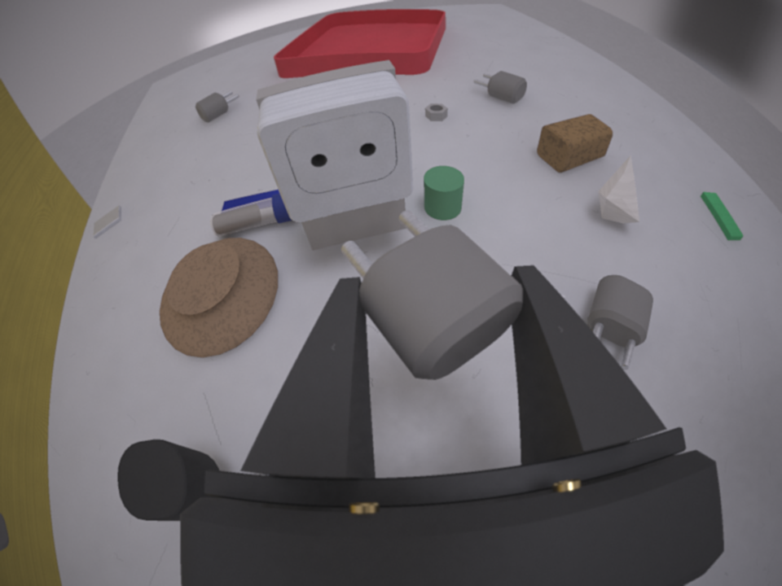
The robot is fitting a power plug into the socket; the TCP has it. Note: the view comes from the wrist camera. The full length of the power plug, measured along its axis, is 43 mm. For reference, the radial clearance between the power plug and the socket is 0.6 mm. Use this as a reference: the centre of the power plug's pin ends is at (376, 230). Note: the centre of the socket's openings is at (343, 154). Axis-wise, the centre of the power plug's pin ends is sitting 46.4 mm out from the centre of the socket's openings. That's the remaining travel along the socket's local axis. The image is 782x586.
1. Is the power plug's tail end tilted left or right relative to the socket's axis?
right
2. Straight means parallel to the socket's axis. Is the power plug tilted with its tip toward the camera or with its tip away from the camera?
It's tilted 2° with its tip away from the camera.
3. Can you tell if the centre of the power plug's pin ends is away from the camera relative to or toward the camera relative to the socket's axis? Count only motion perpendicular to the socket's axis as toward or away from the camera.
toward
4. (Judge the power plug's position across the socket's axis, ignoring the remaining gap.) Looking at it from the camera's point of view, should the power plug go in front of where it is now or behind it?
behind
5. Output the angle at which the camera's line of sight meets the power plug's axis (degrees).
50
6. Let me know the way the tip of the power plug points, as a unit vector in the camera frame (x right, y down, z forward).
[-0.55, -0.66, 0.51]
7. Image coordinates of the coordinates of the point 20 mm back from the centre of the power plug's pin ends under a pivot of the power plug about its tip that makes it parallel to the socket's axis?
(392, 287)
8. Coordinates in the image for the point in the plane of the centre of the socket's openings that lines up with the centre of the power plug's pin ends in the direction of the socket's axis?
(351, 142)
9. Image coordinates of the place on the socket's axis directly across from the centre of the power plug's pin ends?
(364, 244)
